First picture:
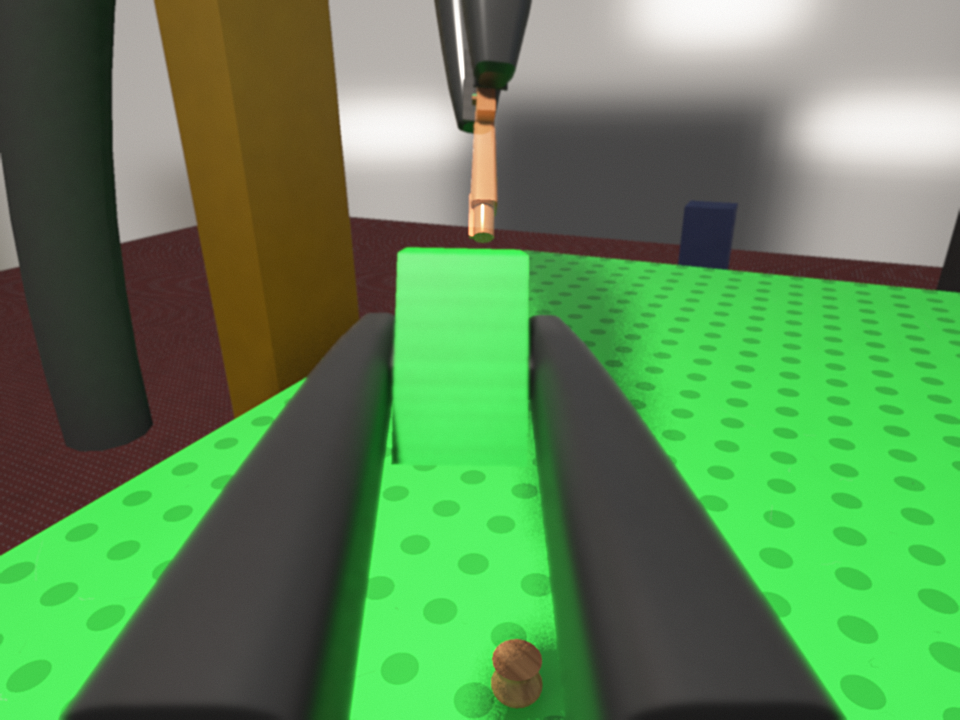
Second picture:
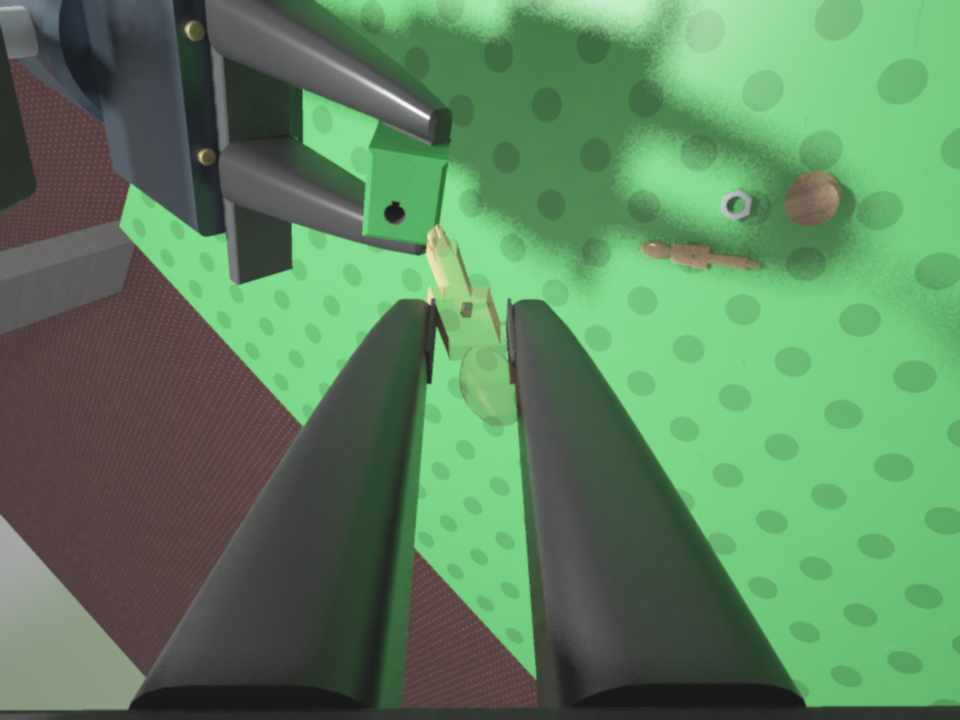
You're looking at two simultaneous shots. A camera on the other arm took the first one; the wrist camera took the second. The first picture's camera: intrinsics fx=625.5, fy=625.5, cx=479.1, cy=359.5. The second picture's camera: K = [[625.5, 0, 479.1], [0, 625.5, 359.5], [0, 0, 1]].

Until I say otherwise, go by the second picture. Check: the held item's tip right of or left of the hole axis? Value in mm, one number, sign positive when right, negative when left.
10
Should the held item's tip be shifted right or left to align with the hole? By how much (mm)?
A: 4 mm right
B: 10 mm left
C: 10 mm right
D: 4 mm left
B
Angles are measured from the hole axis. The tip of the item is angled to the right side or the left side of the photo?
It is angled to the left side.
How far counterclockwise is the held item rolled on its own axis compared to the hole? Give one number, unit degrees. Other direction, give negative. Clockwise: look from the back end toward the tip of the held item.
2
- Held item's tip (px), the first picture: (483, 237)
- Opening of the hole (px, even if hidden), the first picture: (483, 259)
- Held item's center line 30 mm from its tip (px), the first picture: (484, 108)
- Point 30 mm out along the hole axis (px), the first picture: (486, 95)
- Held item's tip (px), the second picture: (437, 235)
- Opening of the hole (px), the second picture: (395, 214)
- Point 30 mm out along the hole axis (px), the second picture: (379, 279)
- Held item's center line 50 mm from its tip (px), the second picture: (488, 379)
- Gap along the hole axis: 7 mm
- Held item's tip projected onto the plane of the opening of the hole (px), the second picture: (438, 221)
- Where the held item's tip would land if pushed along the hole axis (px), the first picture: (482, 274)
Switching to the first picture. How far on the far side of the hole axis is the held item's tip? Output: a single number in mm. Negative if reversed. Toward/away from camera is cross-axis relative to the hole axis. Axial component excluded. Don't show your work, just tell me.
10
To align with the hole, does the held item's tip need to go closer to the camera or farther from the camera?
Closer
